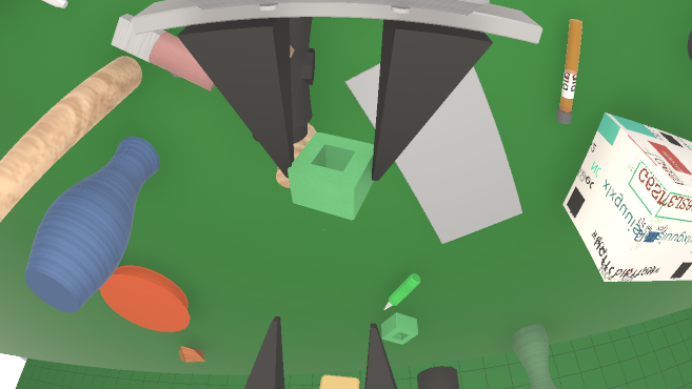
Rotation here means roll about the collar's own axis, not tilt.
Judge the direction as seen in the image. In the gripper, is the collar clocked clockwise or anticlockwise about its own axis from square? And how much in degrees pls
clockwise, 21°
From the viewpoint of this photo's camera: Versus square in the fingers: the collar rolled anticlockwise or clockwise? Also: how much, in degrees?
clockwise, 21°
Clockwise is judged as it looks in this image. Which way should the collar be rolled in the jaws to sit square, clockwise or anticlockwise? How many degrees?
anticlockwise, 21°
